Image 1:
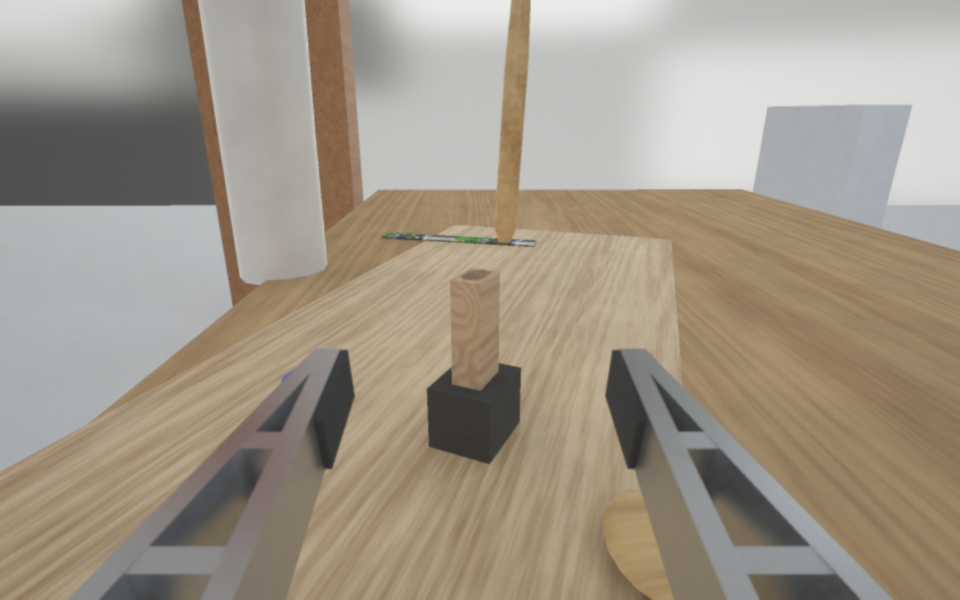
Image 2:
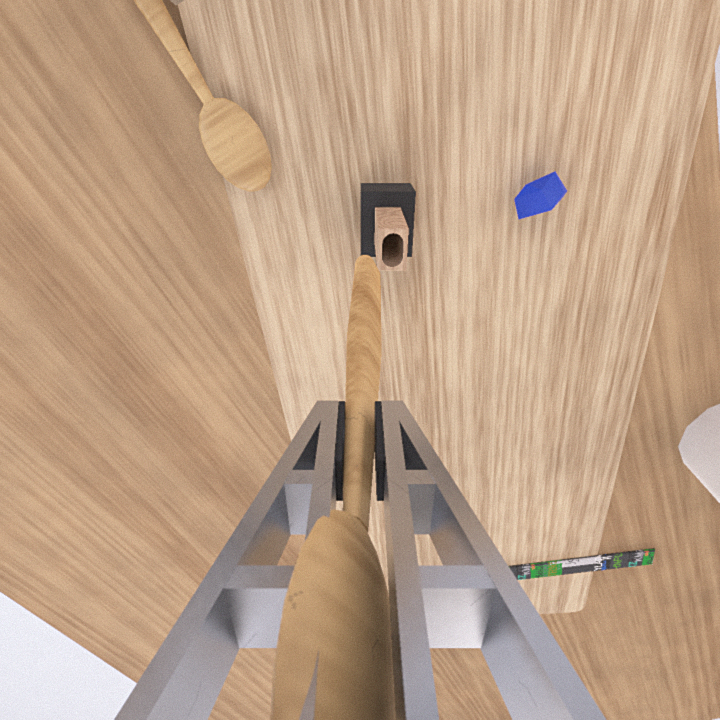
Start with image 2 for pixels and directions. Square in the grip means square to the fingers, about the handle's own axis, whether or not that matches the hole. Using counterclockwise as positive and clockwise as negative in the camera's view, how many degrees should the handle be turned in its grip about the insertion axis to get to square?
-27.6°

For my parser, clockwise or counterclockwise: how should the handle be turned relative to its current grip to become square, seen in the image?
clockwise

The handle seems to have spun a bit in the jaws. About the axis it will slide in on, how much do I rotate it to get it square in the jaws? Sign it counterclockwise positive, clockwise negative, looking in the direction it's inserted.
-27.6°

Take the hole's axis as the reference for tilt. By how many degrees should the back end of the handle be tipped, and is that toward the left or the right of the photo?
2.4°, toward the right.

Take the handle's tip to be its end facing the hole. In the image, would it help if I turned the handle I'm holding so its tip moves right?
No

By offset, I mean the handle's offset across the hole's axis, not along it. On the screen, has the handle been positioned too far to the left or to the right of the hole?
It has been positioned too far to the left.

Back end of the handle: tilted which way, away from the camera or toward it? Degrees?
Away from the camera, 2.9°

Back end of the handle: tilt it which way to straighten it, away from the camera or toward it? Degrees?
Toward the camera, 2.9°

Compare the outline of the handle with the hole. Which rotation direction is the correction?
Clockwise

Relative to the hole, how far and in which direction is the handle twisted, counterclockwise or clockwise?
It's twisted 27.5° counterclockwise.
